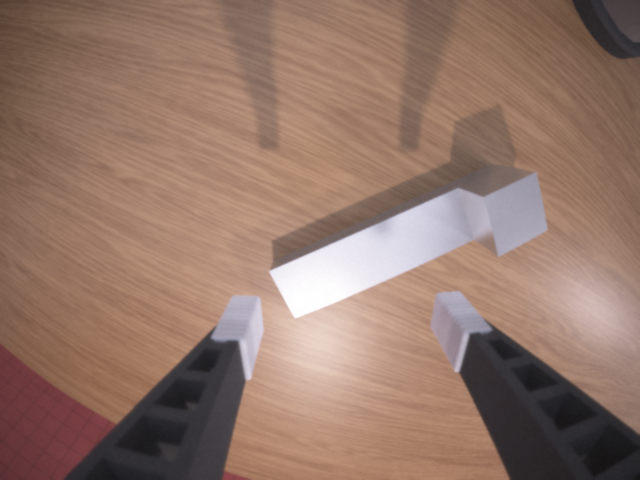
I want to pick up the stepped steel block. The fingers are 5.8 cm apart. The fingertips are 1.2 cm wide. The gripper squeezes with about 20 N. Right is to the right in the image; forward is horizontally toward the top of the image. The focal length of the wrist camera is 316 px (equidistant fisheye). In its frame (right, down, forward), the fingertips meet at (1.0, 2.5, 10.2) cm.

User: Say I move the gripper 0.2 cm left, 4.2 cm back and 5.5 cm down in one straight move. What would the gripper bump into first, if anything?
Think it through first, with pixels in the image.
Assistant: Path of the gripper's tip: (349, 314) to (333, 329)
Height above the table: 7.2 cm to 1.8 cm
Nothing is in the way.
Answer: Nothing

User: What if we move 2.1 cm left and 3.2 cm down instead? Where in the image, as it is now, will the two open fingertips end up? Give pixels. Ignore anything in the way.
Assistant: (226, 275) and (360, 275)

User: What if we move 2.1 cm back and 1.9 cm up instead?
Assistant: (259, 399) and (438, 392)

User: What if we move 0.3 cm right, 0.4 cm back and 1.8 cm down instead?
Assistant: (277, 299) and (423, 296)

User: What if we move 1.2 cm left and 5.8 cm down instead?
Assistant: (256, 255) and (371, 254)

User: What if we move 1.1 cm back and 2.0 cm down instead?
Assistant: (272, 312) and (414, 309)

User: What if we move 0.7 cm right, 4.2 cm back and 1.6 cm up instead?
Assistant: (286, 431) and (441, 421)

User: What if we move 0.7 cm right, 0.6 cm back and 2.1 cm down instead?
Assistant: (290, 300) and (430, 296)

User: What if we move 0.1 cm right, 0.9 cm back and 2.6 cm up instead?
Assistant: (254, 389) and (456, 380)
